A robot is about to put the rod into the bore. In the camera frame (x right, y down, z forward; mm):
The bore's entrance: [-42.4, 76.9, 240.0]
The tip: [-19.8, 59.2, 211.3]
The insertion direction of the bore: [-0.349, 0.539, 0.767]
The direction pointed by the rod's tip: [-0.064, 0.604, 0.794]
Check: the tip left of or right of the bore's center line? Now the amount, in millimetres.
Right, 9.3 mm

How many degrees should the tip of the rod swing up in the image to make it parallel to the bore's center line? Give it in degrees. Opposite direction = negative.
2

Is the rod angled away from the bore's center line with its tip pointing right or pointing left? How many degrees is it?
Right, 17°

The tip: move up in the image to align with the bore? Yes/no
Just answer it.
Yes
